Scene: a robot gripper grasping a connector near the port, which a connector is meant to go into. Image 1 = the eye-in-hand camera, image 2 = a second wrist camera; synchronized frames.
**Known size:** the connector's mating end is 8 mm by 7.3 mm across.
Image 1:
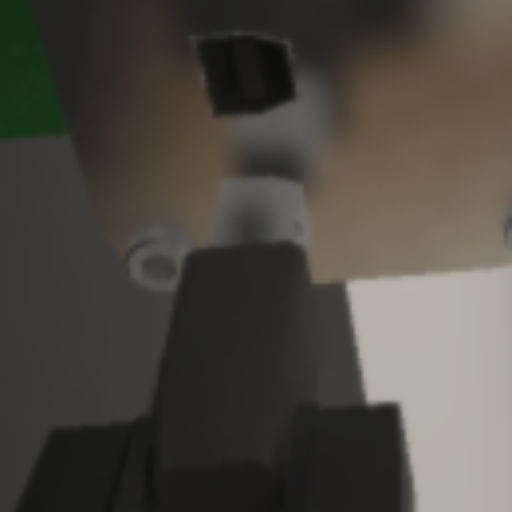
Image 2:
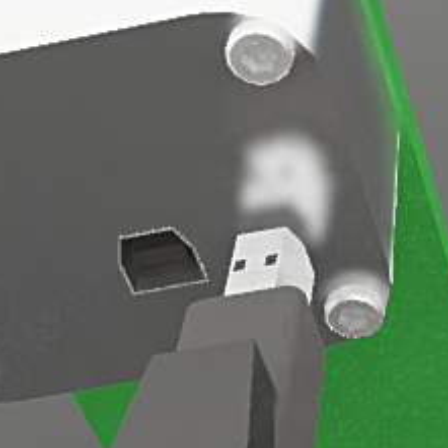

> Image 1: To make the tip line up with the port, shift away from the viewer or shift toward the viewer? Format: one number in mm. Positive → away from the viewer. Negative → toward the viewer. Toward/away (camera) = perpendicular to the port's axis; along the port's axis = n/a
-13.1
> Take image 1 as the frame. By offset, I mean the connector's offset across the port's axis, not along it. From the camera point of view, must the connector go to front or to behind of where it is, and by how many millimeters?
To front, 13.1 mm
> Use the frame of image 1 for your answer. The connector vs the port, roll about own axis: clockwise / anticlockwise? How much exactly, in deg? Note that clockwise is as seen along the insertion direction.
0°
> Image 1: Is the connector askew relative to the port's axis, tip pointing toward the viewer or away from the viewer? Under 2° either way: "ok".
ok
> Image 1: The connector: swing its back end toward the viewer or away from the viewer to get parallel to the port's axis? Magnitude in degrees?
1° away
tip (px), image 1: (268, 208)
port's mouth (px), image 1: (248, 74)
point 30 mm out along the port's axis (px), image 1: (200, 304)
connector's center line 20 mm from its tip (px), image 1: (245, 361)
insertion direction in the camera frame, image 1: [-0.02, -0.54, 0.84]
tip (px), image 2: (271, 254)
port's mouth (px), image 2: (158, 260)
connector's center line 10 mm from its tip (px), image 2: (260, 314)
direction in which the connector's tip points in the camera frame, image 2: [-0.01, -0.53, 0.85]
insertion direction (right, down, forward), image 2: [-0.02, -0.54, 0.84]
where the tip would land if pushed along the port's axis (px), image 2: (273, 241)
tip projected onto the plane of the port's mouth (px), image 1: (270, 192)
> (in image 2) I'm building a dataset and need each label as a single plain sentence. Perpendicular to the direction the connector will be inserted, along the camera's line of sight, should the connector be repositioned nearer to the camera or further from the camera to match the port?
It should be repositioned further from the camera.
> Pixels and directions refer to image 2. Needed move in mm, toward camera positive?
-6.2 mm
